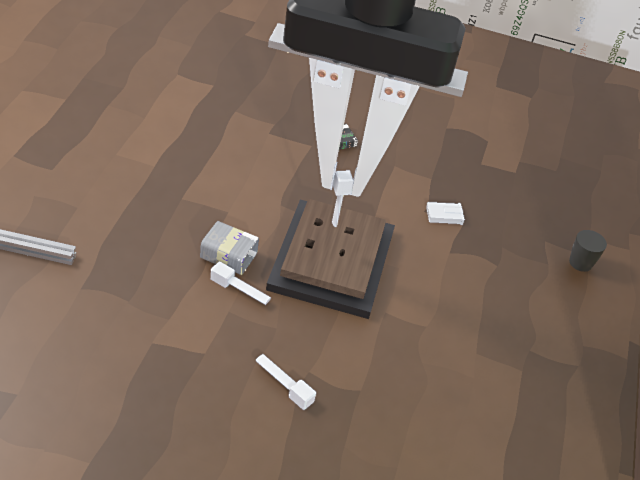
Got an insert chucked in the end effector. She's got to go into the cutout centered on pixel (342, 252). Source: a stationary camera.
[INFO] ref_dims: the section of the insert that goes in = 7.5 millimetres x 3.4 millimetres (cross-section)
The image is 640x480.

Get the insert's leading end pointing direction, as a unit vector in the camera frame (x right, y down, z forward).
[-0.13, 0.68, 0.73]

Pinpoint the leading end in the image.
(334, 223)

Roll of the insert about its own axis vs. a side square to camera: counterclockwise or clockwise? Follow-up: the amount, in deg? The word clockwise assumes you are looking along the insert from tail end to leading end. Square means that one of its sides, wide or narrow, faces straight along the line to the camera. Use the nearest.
Hard to tell from this view: somewhere between 13.0° counterclockwise and 46.0° counterclockwise. I'd look again from closer, or from another side.

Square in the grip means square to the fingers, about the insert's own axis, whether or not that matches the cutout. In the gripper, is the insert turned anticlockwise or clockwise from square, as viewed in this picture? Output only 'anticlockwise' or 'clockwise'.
anticlockwise

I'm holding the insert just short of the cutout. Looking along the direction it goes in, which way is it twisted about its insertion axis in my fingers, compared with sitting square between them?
Counterclockwise

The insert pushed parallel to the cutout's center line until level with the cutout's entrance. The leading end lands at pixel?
(329, 249)

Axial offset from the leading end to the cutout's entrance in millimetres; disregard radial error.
28.6 mm

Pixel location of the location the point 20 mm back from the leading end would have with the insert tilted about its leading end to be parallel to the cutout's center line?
(338, 203)

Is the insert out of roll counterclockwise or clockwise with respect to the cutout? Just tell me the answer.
counterclockwise

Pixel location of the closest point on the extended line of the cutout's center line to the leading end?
(348, 226)

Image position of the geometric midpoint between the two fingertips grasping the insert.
(341, 190)
